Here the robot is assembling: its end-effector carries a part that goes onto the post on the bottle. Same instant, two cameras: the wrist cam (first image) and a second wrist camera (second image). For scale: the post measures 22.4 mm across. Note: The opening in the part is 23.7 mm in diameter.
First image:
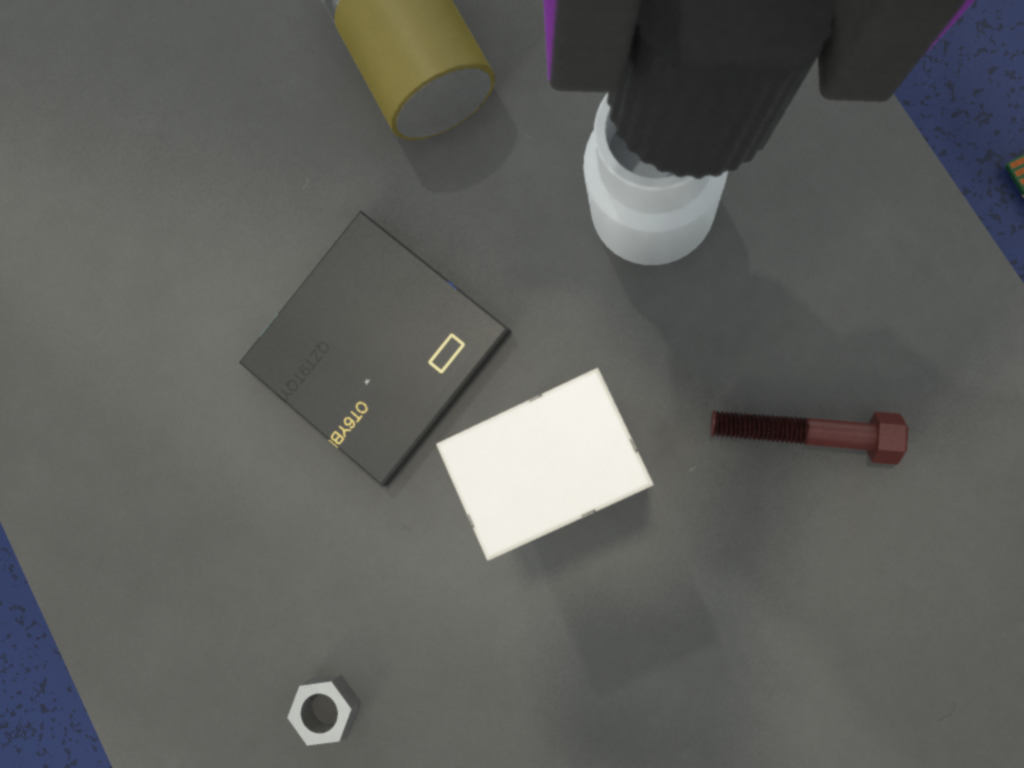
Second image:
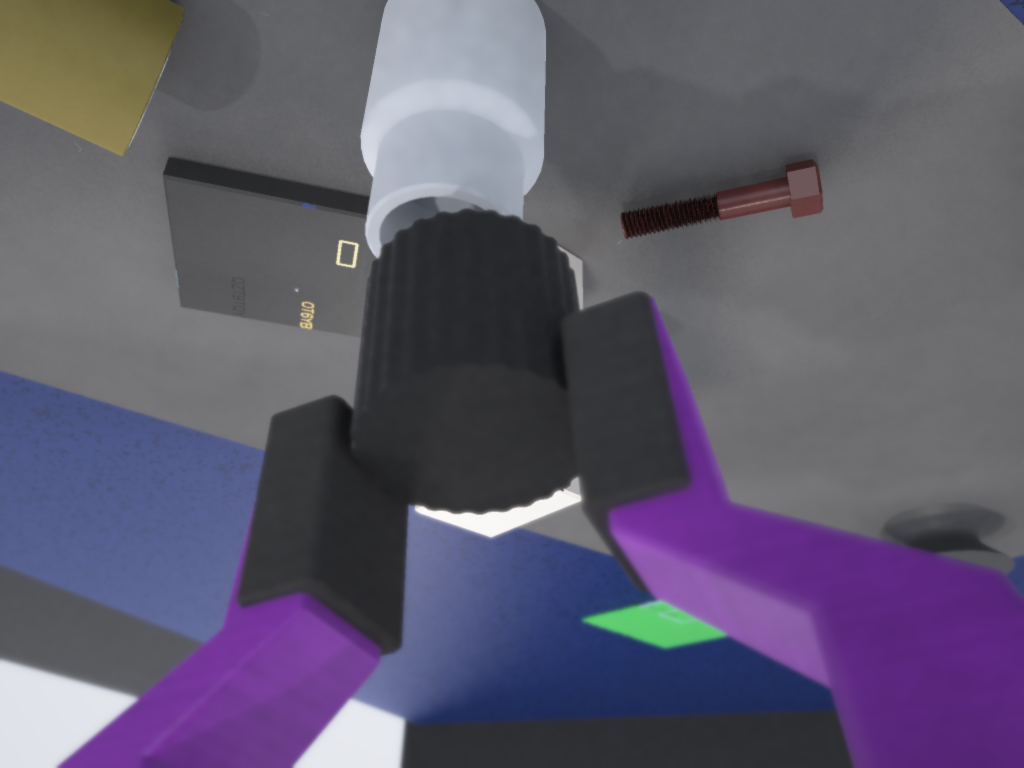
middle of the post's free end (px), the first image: [657, 127]
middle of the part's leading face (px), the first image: [692, 99]
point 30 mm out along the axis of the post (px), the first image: [662, 45]
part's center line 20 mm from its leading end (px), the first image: [722, 22]
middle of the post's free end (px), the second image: [443, 242]
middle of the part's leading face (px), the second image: [472, 294]
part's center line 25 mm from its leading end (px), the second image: [474, 442]
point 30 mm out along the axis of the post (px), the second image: [424, 426]
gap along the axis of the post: 10.9 mm
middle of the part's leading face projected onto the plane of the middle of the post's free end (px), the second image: [476, 232]
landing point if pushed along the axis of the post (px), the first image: [688, 125]
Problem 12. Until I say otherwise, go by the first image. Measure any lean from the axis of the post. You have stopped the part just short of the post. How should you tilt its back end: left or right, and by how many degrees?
Left, 7°
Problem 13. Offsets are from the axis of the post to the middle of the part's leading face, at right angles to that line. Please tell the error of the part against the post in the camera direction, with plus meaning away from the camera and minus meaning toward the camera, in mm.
+0.7 mm
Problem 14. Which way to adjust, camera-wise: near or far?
Near.
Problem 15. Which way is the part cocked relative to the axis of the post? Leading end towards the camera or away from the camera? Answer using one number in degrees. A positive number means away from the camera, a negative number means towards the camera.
-8
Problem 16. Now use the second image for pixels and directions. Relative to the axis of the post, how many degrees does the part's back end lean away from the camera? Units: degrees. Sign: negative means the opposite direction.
-11
